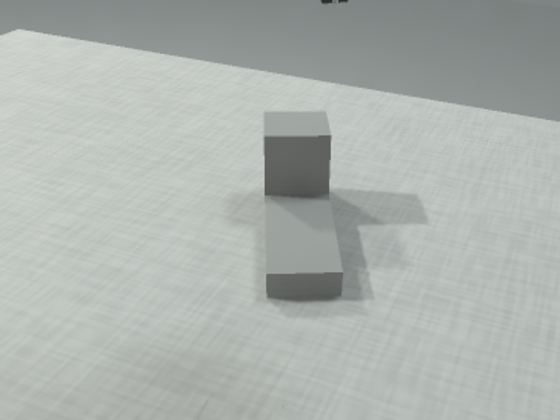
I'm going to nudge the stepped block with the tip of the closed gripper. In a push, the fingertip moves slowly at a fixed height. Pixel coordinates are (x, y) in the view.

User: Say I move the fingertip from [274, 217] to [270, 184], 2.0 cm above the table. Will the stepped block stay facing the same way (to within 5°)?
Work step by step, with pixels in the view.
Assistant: In the view, it goes mostly up.
The center of mass is at [297, 192].
The push's line passes left of the center of mass.
Pushing up, left of the center of mass, turns it clockwise.
Answer: No
